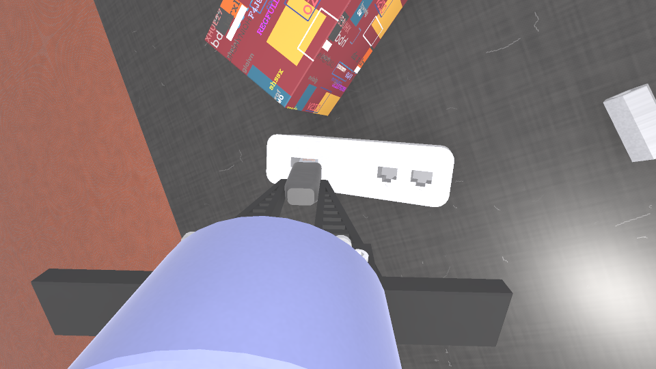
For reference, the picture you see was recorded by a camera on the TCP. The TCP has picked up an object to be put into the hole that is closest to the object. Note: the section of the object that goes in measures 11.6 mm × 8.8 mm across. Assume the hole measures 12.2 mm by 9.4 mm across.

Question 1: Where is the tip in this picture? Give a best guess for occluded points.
(309, 163)
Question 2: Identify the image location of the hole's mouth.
(298, 162)
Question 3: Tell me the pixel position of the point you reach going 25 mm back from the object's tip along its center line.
(305, 177)
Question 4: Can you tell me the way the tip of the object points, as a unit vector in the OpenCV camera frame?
[0.02, -0.38, 0.93]
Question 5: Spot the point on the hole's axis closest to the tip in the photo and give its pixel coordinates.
(291, 164)
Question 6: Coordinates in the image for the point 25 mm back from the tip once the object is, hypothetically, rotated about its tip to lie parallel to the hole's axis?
(290, 167)
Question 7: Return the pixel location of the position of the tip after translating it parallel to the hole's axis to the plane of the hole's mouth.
(315, 162)
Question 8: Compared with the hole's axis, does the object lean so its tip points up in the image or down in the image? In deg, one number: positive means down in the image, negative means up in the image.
-17
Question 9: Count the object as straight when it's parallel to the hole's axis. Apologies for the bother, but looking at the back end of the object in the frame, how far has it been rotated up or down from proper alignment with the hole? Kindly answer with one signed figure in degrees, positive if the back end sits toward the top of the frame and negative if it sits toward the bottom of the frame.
-17°
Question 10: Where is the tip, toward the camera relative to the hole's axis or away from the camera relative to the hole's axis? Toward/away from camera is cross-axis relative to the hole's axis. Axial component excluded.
Toward
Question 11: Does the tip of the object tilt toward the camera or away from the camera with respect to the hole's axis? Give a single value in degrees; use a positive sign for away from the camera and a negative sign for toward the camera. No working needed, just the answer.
17
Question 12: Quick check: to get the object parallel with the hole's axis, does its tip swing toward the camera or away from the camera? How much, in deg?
17° toward
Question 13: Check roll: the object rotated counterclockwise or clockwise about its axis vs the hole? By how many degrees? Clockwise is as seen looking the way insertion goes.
1° counterclockwise
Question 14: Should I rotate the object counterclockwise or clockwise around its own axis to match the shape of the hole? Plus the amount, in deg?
1° clockwise
